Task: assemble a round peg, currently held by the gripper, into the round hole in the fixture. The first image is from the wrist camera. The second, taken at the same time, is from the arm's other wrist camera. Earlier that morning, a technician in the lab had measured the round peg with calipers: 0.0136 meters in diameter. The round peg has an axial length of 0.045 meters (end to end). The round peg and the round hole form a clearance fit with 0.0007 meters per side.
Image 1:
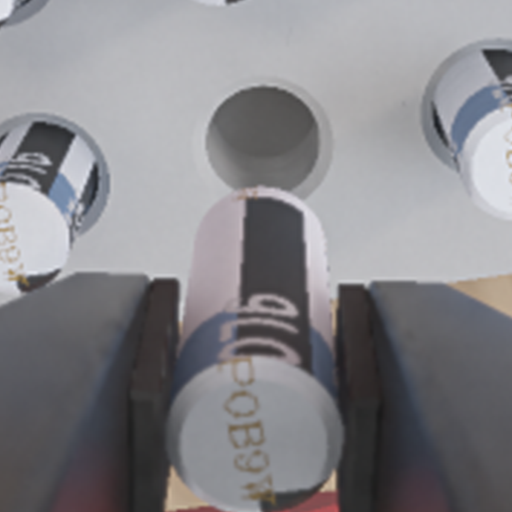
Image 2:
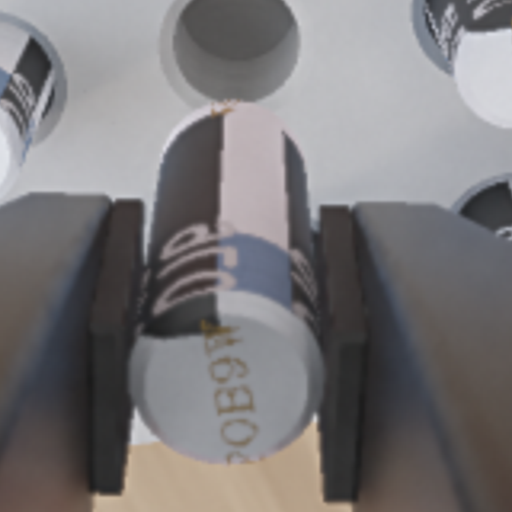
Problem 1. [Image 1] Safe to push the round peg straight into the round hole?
Yes. It's lined up and straight, so push it straight in.

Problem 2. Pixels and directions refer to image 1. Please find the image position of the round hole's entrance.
(262, 146)

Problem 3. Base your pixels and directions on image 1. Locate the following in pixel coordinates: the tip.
(259, 246)

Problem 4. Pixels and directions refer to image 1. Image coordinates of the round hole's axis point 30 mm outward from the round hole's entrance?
(260, 221)

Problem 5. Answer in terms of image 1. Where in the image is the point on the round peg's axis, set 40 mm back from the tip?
(254, 417)

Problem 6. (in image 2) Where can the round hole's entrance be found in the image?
(236, 47)

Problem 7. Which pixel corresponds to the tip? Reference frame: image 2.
(232, 166)

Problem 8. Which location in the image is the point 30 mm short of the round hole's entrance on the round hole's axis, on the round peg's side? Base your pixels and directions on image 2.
(234, 129)

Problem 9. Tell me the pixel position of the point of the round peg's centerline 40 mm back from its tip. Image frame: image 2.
(227, 356)

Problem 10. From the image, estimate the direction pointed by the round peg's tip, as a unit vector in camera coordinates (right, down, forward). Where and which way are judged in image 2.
[0.05, -0.41, 0.91]

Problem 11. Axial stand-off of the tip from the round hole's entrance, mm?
39.5 mm

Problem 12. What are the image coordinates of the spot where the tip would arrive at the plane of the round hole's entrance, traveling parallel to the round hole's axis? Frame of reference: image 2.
(236, 51)

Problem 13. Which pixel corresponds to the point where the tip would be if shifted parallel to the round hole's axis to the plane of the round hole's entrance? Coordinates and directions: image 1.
(263, 142)
